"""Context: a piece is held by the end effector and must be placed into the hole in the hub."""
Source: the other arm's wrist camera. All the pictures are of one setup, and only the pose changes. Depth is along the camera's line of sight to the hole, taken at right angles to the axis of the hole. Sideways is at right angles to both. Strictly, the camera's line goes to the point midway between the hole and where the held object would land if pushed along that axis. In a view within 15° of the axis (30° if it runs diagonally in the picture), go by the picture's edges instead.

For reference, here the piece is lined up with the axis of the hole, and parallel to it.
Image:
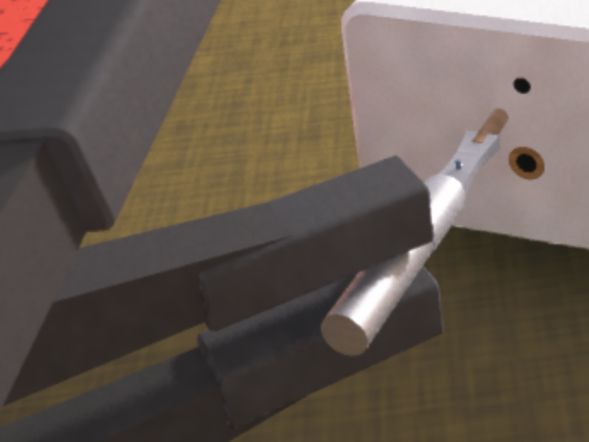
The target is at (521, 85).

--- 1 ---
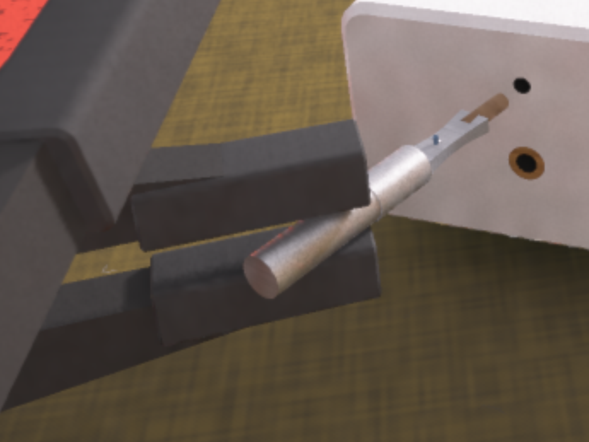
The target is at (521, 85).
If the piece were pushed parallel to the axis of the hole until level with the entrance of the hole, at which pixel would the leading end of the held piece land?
(515, 82)

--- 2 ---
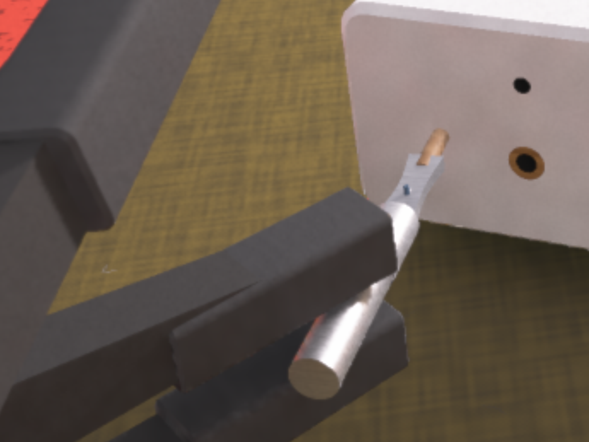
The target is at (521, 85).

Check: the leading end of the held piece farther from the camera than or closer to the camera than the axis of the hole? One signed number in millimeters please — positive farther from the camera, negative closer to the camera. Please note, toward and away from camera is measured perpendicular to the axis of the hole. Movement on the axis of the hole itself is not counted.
5.0

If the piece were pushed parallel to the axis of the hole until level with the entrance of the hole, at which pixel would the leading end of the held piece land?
(482, 81)
